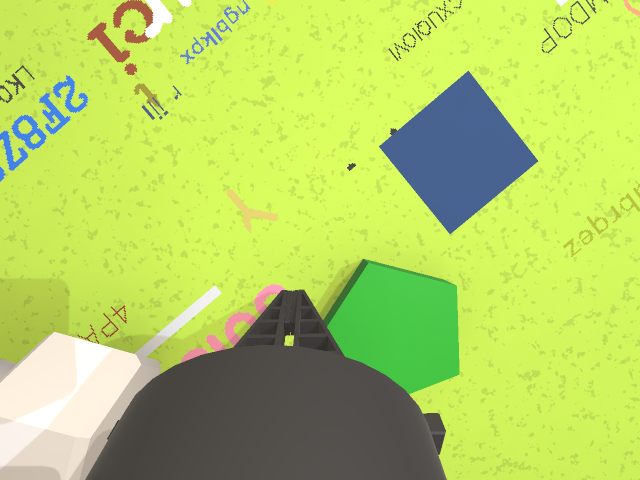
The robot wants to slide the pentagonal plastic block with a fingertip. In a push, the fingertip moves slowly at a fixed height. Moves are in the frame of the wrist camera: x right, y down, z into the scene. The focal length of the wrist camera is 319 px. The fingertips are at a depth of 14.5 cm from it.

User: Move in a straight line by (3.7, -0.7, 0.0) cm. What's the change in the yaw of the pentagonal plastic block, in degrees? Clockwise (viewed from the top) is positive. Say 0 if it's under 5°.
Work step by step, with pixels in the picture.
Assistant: The push goes from (293, 296) to (375, 281).
In the picture, it goes mostly right.
The center of mass is at (391, 328).
The push's line passes above the center of mass.
Pushing right, above the center of mass, turns it clockwise.
Answer: 28
